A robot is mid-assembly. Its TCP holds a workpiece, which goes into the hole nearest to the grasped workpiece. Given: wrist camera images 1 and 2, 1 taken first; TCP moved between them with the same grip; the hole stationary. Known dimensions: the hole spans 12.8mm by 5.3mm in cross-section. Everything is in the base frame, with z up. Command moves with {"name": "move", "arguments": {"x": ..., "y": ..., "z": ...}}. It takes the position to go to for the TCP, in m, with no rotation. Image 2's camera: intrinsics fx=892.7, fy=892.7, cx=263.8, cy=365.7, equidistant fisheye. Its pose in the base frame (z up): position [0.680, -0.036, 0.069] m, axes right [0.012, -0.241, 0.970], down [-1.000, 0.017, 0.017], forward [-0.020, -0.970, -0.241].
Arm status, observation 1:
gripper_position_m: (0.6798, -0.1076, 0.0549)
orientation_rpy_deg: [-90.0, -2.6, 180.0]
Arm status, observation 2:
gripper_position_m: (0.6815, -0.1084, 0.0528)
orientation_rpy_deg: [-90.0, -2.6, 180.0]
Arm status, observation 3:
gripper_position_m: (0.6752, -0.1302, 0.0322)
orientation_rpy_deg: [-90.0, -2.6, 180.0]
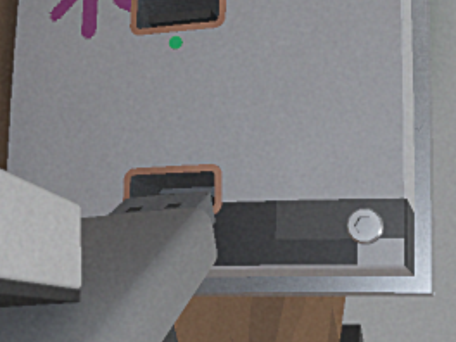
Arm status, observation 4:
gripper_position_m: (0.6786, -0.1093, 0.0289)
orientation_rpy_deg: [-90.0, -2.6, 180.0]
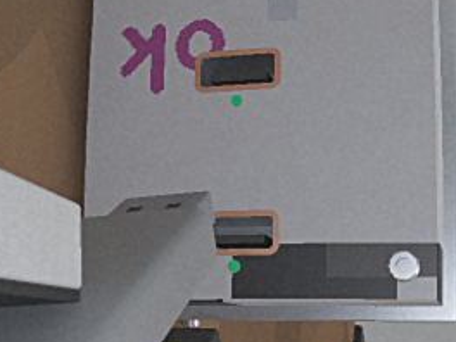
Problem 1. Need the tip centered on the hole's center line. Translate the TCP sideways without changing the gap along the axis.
{"name": "move", "arguments": {"x": 0.6791, "y": -0.1093, "z": 0.0299}}

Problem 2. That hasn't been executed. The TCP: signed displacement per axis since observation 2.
(-0.0029, -0.0009, -0.0239)
